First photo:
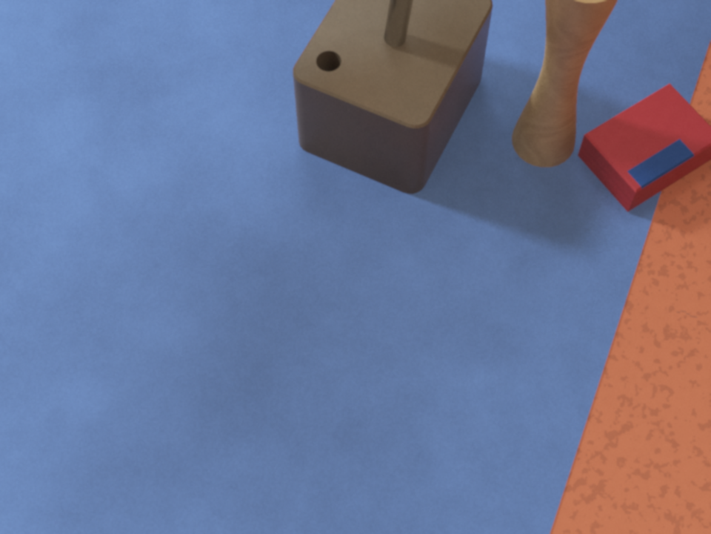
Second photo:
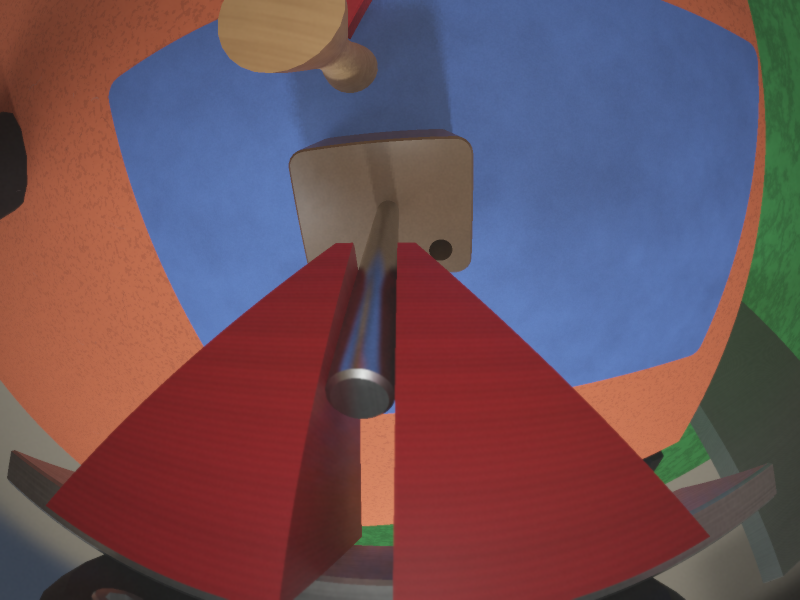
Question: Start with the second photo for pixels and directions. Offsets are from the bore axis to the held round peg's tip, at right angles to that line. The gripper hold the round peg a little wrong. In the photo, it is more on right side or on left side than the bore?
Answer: Left side

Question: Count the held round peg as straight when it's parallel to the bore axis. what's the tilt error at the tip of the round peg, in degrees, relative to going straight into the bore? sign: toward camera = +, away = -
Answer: -4.8°

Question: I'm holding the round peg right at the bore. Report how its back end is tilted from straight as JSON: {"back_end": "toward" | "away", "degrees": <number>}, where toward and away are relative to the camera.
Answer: {"back_end": "toward", "degrees": 4.8}

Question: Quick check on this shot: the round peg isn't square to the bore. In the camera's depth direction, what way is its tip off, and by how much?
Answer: Away from the camera, 4.8°

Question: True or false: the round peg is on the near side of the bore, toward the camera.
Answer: True

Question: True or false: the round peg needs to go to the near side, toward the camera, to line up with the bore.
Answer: False
